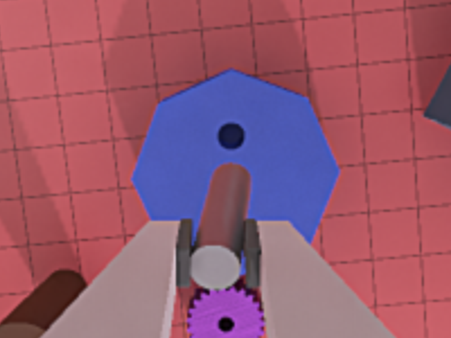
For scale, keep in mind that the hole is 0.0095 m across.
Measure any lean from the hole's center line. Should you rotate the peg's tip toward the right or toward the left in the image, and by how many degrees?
Toward the left, 6°
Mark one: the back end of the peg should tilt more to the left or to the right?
right
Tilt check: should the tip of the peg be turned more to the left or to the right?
left
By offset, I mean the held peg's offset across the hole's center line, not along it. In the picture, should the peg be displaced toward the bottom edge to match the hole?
Yes
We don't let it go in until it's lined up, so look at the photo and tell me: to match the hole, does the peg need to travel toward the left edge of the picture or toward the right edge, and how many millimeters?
Toward the right edge, 1 mm
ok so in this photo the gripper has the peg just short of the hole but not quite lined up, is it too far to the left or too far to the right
too far to the left
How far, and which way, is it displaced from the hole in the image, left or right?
1 mm left
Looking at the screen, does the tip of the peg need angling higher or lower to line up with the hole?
Lower
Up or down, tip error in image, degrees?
Up 14°
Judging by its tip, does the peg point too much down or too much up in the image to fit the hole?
up
